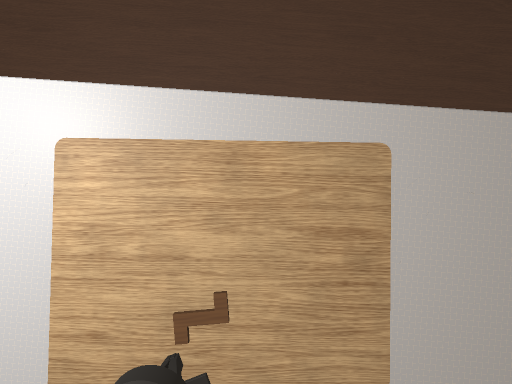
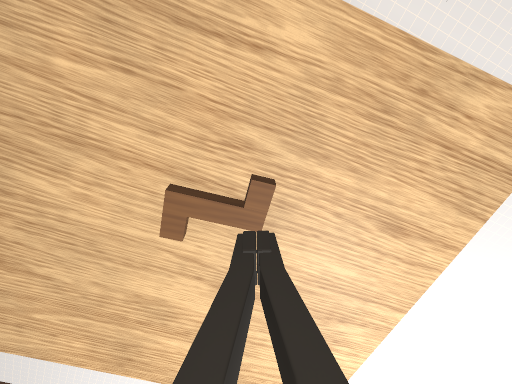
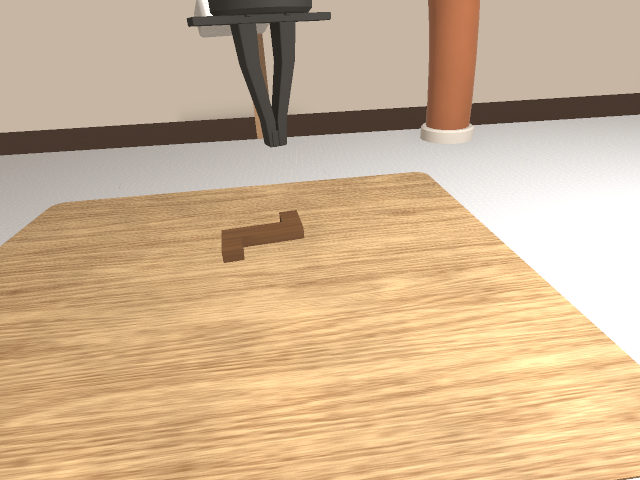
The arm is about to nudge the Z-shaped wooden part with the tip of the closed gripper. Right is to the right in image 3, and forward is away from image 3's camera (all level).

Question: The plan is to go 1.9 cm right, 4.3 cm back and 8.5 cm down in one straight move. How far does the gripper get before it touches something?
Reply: About 8.4 cm
